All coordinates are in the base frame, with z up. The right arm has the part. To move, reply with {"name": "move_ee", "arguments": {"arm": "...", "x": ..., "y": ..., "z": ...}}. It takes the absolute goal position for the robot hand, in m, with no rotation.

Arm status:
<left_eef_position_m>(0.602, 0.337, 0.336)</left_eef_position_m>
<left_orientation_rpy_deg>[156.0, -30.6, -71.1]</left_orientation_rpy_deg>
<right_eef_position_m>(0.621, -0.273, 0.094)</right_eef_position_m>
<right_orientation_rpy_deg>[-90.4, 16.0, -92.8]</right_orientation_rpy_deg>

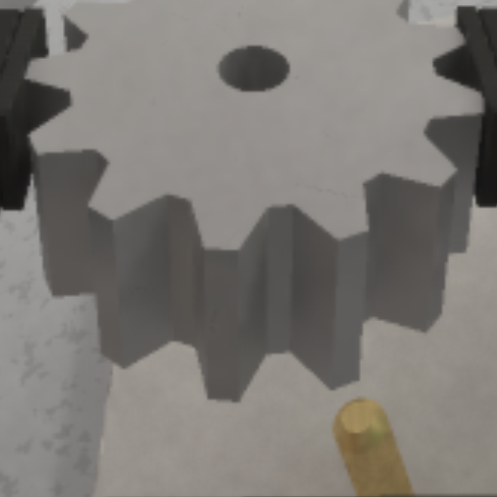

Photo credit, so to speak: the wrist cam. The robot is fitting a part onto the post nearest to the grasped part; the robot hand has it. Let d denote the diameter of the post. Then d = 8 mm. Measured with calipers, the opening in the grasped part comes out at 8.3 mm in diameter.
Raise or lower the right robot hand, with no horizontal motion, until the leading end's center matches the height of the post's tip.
{"name": "move_ee", "arguments": {"arm": "right", "x": 0.621, "y": -0.273, "z": 0.051}}
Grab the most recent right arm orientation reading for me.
[-90.4, 16.0, -92.8]
